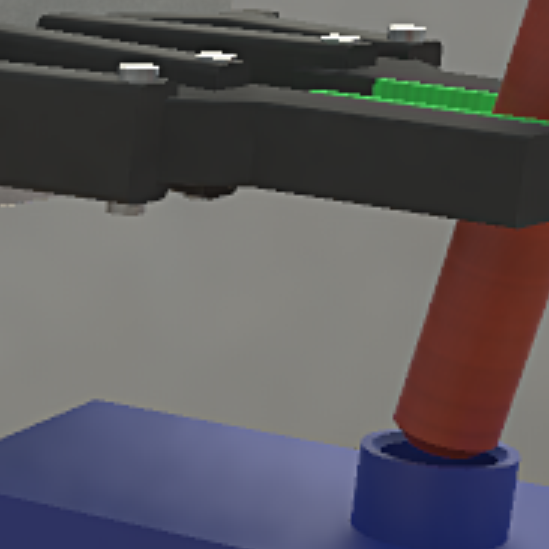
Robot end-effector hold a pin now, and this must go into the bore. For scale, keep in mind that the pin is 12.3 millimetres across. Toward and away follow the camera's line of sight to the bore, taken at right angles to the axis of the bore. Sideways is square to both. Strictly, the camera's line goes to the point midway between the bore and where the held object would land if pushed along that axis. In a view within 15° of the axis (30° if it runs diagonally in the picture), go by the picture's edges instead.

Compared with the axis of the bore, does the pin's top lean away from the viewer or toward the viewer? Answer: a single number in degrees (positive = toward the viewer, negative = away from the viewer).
6

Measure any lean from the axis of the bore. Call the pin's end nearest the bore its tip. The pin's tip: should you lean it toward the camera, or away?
toward

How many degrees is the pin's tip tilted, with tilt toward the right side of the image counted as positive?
-9°

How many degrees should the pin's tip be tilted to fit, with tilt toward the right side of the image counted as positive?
9°

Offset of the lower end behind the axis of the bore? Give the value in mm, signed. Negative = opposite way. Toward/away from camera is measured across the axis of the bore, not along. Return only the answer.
-1
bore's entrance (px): [439, 448]
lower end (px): [440, 443]
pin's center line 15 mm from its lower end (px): [479, 329]
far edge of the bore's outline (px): [441, 434]
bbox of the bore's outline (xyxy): [380, 433, 499, 464]
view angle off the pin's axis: 70 deg
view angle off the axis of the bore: 75 deg
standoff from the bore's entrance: 1 mm
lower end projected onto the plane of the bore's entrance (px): [439, 451]
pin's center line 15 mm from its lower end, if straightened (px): [457, 322]
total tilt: 11 deg
